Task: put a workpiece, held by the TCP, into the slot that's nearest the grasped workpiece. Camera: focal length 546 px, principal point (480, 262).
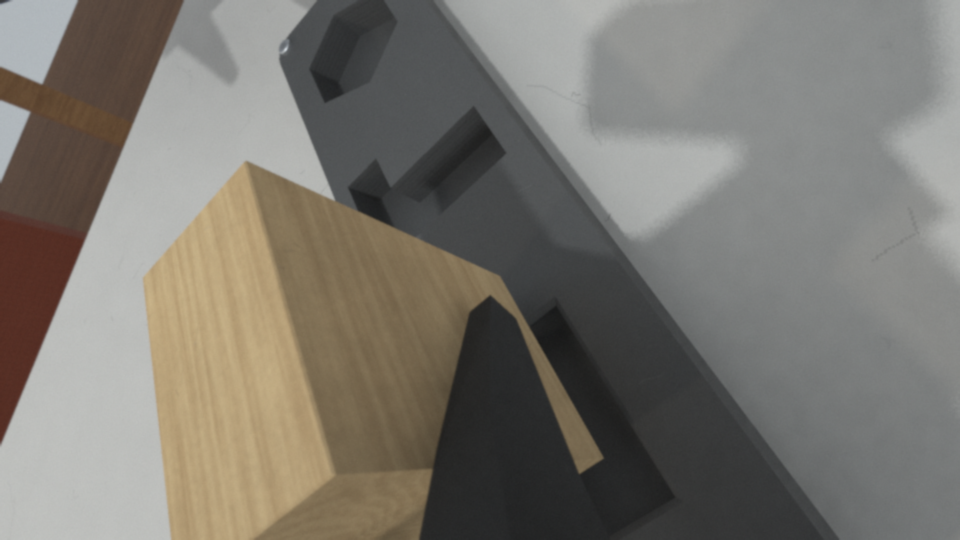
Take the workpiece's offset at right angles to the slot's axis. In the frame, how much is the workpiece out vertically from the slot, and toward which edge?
5 mm, toward the top edge

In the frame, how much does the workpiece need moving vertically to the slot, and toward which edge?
5 mm, toward the bottom edge

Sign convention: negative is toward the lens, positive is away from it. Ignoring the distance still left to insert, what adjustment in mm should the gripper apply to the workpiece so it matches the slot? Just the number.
-8

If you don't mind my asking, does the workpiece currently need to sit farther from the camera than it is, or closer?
closer

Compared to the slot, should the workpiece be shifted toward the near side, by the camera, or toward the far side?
Toward the near side, 8 mm.
